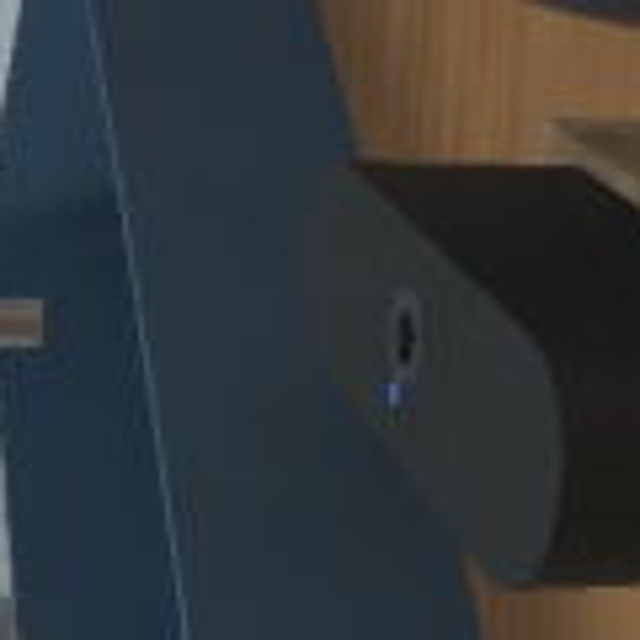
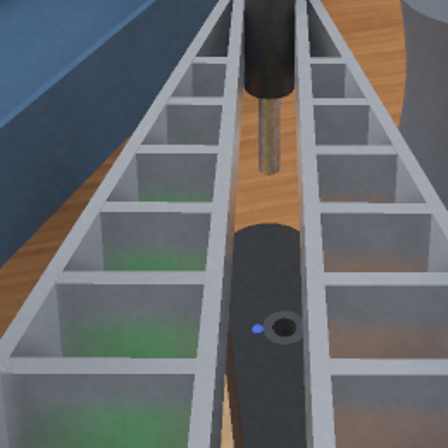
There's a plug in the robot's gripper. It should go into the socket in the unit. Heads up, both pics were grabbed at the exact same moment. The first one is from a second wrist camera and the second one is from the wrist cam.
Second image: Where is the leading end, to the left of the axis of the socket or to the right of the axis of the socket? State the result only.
Left

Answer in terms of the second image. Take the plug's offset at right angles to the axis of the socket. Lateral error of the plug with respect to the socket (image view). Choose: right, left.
Left

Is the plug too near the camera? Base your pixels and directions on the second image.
No

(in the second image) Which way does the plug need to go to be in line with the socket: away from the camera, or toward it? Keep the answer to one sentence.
It needs to go toward the camera.
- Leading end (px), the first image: [45, 323]
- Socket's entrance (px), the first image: [405, 337]
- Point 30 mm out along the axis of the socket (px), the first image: [57, 333]
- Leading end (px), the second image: [269, 170]
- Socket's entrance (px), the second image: [284, 327]
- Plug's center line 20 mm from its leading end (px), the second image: [269, 76]
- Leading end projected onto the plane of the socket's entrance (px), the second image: [268, 298]
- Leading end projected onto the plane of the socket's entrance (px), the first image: [375, 327]

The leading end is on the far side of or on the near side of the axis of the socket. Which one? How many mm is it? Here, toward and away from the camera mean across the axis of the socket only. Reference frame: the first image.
Far side, 7.9 mm
